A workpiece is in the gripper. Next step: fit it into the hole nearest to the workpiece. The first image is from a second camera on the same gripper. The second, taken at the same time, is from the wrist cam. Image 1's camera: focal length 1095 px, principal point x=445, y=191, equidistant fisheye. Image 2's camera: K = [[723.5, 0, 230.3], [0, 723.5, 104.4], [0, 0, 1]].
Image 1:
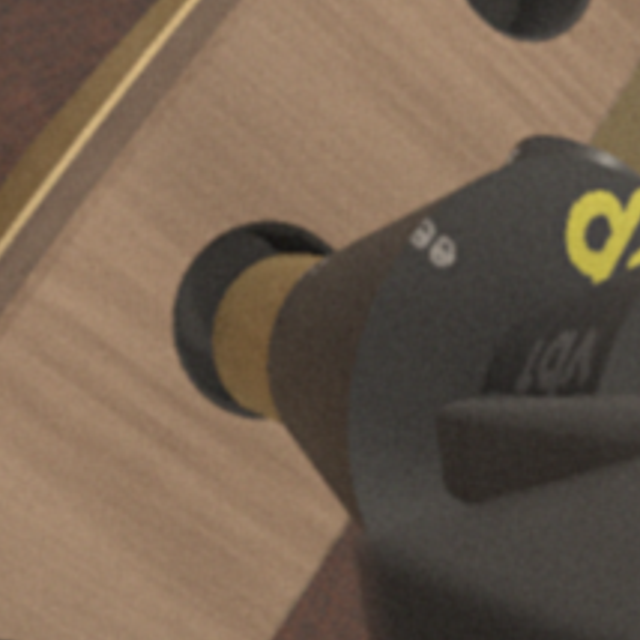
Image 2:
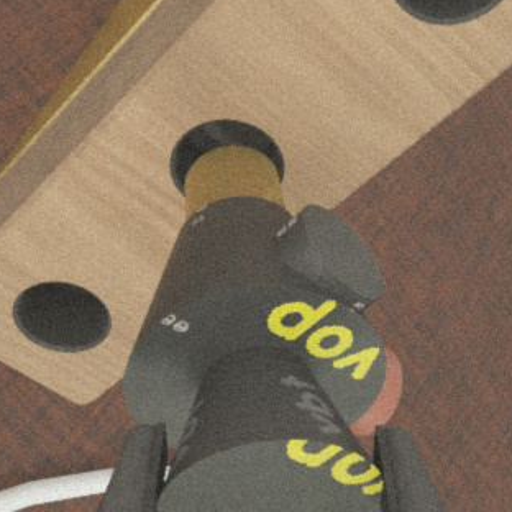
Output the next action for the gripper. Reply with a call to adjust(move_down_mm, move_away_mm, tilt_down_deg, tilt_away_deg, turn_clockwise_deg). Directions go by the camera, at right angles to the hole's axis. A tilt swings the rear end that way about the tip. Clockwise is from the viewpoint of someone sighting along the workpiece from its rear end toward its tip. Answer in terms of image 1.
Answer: adjust(-1.4, -1.8, 1, -7, 0)

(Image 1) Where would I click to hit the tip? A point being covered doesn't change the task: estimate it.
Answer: x=285, y=336

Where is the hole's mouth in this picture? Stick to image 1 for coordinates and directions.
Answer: x=269, y=321

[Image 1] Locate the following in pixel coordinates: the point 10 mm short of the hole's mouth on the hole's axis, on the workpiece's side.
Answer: x=297, y=327

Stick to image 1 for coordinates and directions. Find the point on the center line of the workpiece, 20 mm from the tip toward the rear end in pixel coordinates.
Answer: x=367, y=356

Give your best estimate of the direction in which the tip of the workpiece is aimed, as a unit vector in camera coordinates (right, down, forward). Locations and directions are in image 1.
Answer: [-0.58, 0.00, 0.82]

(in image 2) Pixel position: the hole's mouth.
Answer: x=226, y=168

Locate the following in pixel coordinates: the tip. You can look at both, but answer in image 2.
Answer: x=231, y=182

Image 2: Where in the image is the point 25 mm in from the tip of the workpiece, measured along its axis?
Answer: x=241, y=262

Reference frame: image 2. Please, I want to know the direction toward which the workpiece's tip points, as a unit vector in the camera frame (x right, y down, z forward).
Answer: [-0.07, -0.53, 0.85]

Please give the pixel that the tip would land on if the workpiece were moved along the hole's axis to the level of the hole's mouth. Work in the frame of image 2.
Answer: x=232, y=175

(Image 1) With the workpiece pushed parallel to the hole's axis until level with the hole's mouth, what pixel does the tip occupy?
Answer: x=278, y=335
